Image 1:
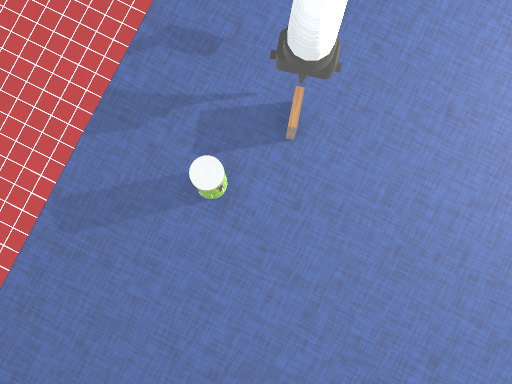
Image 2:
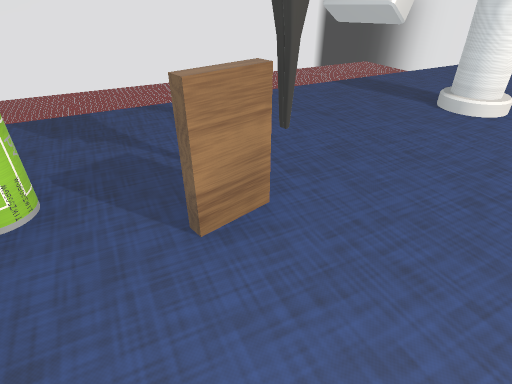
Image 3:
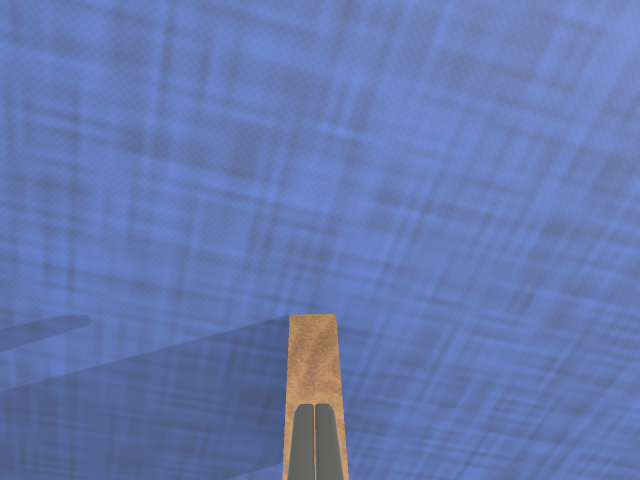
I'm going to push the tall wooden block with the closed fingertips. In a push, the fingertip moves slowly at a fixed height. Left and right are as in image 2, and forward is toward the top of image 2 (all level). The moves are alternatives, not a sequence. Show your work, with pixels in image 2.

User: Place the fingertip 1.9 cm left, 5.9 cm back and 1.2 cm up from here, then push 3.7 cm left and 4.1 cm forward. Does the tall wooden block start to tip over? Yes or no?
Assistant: Center of mass: (228, 149)
Path: (260, 144) to (206, 120)
The push is 6.8 cm up, and the edge of the base is 0.7 cm past the center of mass.
Tipping takes table friction over about 0.1, and most tables have more.
Answer: Yes

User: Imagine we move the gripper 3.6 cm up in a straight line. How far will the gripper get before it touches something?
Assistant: Path of the gripper's tip: (284, 127) to (286, 78)
Height above the table: 5.5 cm to 9.2 cm
Nothing is in the way.
Answer: All the way
